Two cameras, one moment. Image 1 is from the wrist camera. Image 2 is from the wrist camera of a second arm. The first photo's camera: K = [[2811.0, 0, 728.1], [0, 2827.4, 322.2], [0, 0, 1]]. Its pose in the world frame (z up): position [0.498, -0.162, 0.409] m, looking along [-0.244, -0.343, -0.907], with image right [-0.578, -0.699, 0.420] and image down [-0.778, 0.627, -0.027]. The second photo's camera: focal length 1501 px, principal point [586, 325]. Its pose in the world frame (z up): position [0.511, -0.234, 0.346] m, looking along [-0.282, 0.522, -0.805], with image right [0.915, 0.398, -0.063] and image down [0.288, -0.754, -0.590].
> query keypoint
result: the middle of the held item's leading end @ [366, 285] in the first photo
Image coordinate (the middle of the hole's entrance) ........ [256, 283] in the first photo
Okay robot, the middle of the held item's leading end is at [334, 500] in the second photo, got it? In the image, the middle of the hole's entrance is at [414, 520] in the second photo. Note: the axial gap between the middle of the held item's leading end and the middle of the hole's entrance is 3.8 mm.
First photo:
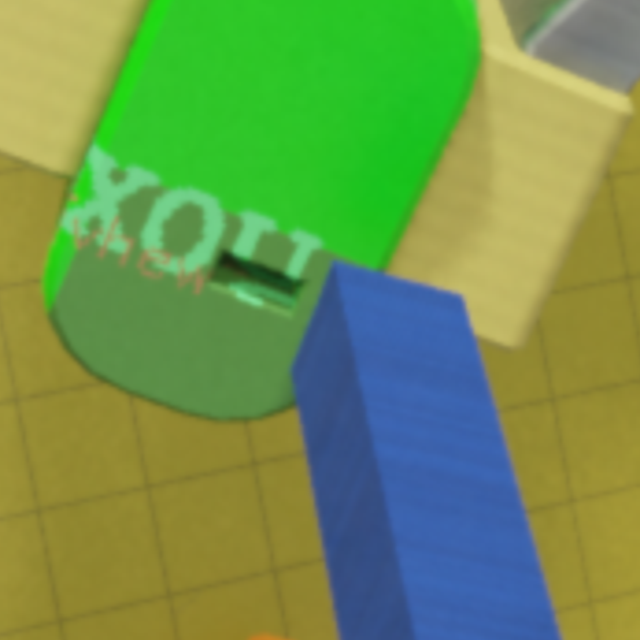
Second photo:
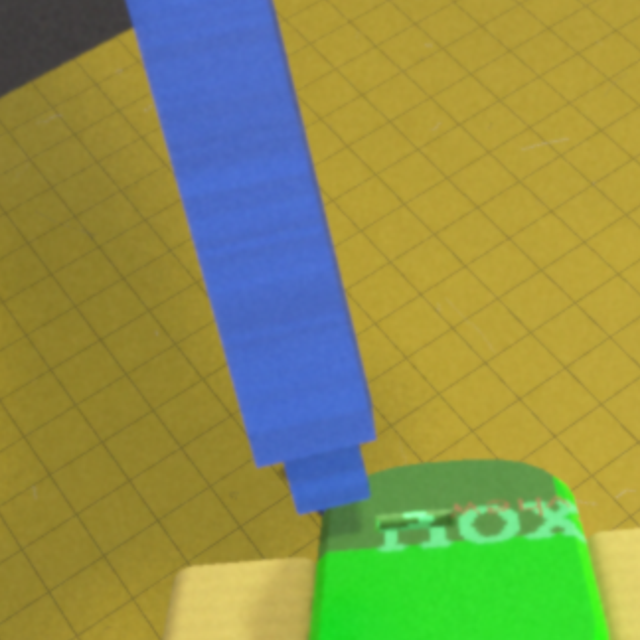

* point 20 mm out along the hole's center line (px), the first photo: [239, 472]
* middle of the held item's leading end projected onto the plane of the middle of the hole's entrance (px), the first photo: [366, 253]
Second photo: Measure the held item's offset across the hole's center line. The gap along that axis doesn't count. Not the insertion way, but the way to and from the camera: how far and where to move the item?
3.7 mm farther from the camera
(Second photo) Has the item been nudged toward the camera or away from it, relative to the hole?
Toward it
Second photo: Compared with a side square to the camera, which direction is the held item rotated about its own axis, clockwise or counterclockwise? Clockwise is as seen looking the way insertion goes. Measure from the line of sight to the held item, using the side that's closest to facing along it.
clockwise
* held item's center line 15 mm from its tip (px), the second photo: [273, 269]
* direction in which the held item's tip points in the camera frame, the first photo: [-0.22, -0.52, 0.83]
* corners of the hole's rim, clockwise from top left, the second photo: [378, 516], [450, 510], [451, 524], [378, 530]
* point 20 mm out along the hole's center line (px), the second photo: [391, 222]
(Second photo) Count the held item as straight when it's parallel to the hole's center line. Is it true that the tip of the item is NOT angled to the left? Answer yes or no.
yes
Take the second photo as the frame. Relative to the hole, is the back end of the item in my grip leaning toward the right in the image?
No
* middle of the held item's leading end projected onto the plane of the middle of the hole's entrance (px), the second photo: [339, 556]
